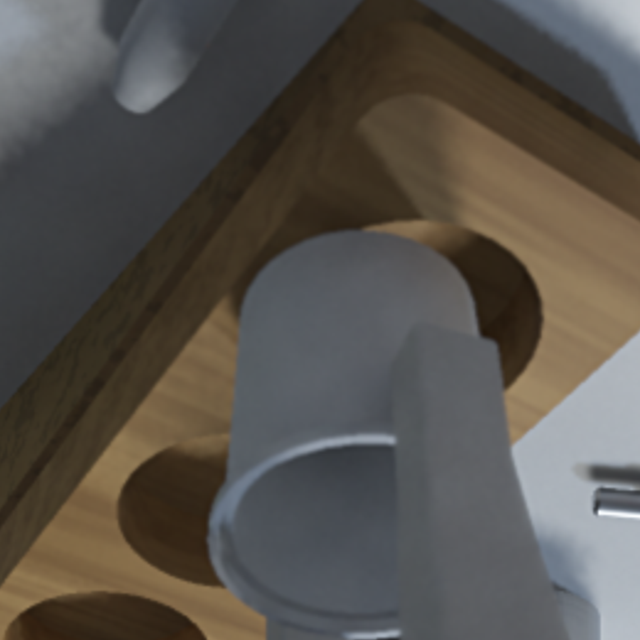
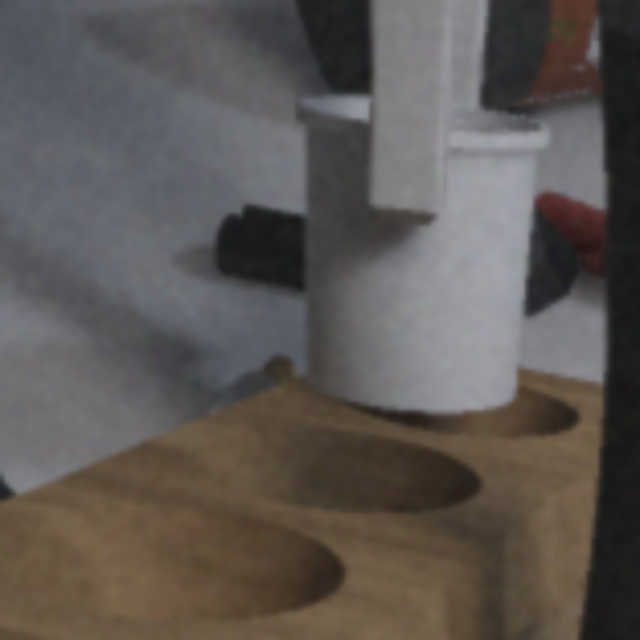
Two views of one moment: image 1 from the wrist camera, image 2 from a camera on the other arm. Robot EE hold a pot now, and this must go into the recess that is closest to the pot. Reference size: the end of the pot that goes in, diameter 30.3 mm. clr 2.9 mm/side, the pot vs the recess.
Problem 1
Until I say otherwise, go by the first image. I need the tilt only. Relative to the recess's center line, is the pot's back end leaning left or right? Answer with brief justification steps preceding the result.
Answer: Leading end at (357, 327)
30 mm back along its center line: (363, 498)
If it were straight, that would be at (371, 500)
The difference has a component of 7.5 px left
At about 8.74 px/mm, that's 7.5 / 8.74 = 0.9 mm
Its back end leans asin(0.9 / 30) = 2° that way, so its leading end points right
=> Left
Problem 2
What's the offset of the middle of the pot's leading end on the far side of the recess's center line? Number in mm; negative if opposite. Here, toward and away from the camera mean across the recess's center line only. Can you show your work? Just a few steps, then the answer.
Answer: The first image: leading end at (357, 327), recess at (405, 334)
The second image: leading end at (411, 384), recess at (458, 402)
Let g be the gap along the axis, d the offset away from the first image's camera, and s the offset to the right in the first image
s ≈ -6.1 mm
In the first image it looks -1.8 mm out along the axis: 0.66 g + 0.75 d + 0.02 s = -1.8
In the second image it looks 1.7 mm out along the axis: 0.97 g - 0.22 d + 0.09 s = 1.7
Solving: g = 1.5 mm, d = -3.6 mm
=> -3.6
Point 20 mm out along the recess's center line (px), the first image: (418, 443)
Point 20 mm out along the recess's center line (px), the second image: (471, 263)
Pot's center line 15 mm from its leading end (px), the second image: (416, 279)
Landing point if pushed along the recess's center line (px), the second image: (411, 395)
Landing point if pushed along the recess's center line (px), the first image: (356, 319)
